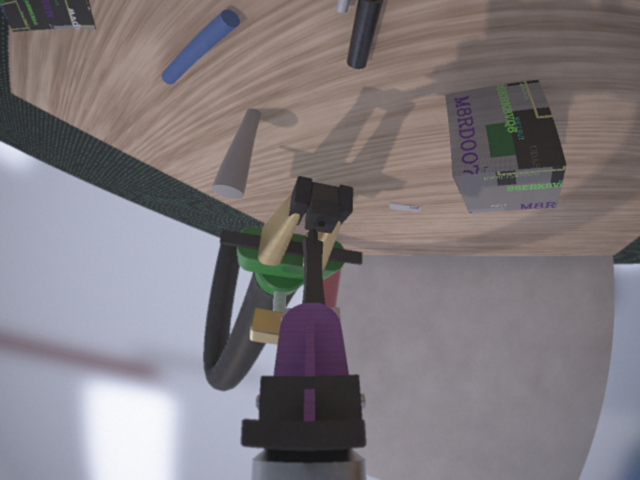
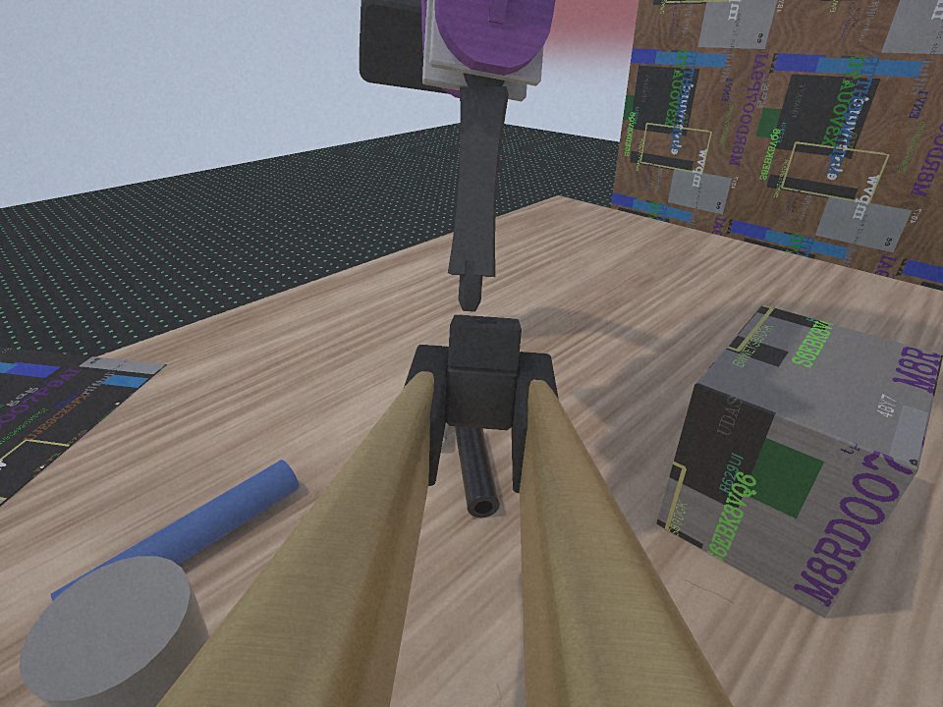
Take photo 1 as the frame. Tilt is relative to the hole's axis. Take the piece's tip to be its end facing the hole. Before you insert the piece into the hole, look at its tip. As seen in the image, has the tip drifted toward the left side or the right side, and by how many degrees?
The left side, 2 degrees
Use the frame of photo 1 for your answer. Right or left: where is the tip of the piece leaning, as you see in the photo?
left
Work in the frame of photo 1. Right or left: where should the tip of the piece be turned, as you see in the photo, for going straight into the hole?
right
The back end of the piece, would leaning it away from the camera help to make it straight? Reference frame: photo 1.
Yes
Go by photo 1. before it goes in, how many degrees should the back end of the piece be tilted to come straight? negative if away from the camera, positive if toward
-9°
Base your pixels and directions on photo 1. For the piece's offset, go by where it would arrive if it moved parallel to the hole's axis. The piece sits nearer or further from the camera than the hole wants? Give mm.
Further, 2 mm.
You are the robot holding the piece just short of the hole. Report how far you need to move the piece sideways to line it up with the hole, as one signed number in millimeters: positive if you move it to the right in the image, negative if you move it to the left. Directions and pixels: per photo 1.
+5 mm
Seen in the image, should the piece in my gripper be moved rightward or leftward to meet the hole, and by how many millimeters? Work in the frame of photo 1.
Rightward, 5 mm
